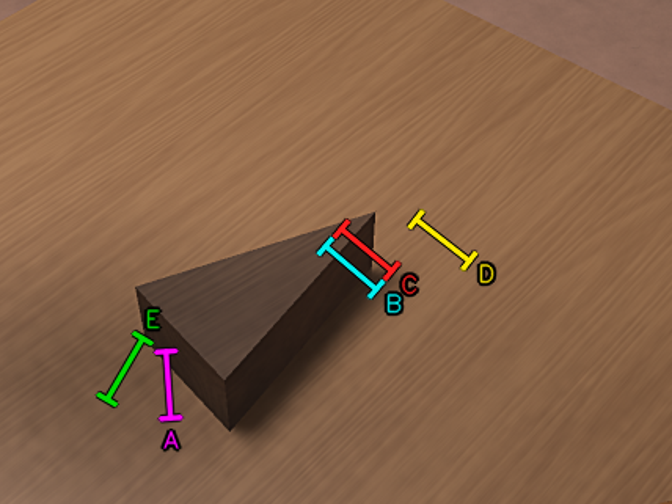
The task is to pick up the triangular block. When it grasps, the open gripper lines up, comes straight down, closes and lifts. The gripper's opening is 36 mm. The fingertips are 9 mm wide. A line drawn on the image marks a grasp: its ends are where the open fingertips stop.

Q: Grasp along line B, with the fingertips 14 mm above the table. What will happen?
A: It's held firmly, and lifts cleanly.
